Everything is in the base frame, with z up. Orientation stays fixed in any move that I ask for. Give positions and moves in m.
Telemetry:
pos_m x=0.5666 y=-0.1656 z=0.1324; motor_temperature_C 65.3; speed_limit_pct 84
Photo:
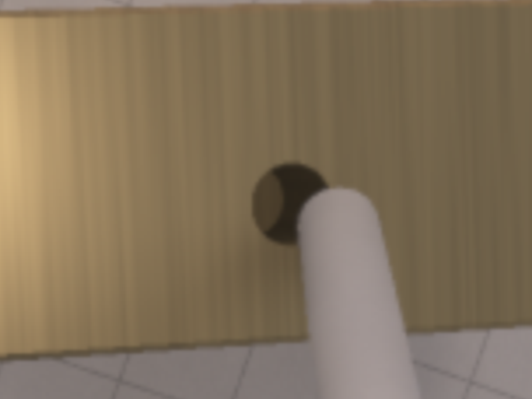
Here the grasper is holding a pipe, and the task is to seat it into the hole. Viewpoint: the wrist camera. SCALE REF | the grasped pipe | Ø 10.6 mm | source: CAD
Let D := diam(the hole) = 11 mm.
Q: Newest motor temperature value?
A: 65.3 C
